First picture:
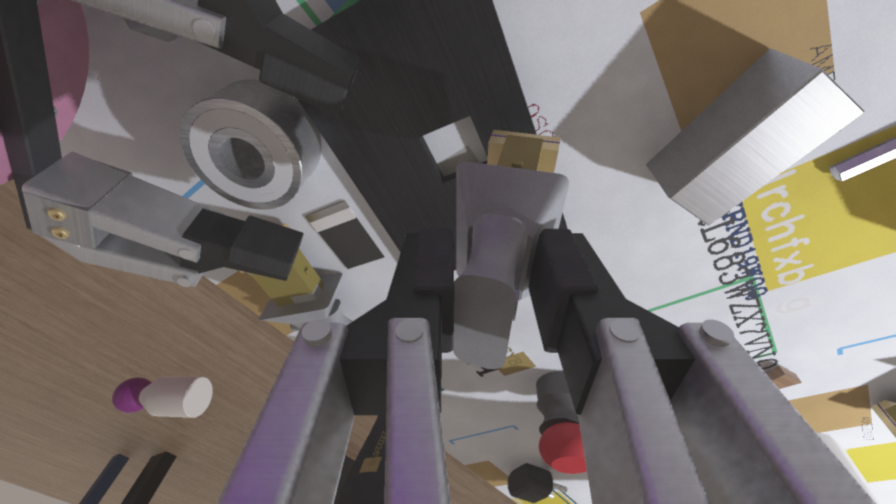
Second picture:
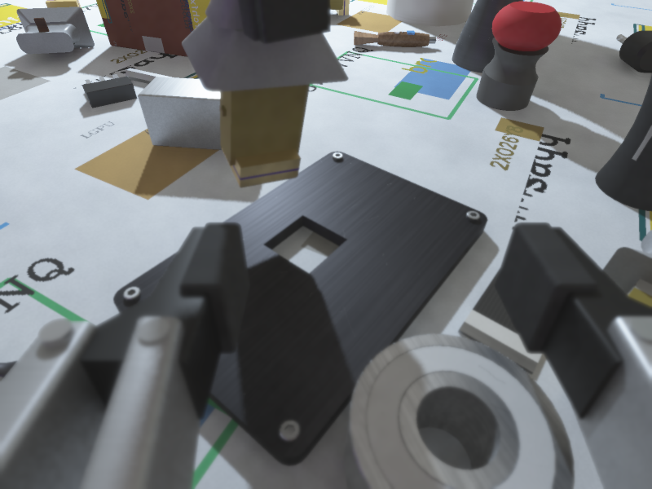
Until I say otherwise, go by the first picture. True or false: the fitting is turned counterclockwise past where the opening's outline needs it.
False
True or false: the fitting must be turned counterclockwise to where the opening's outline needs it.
True
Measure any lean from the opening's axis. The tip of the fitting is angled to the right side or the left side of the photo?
It is angled to the right side.
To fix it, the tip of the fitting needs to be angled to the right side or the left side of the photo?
It needs to be angled to the left side.
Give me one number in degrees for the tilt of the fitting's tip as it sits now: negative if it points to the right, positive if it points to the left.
-11°
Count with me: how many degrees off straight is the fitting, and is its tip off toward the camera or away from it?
5 degrees, toward the camera.
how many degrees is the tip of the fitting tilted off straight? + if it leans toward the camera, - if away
+5°
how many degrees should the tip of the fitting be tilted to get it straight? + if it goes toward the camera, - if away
-5°
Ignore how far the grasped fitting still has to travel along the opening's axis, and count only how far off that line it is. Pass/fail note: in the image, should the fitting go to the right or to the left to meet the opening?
To the left
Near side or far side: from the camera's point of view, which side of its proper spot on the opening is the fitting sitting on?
Near side
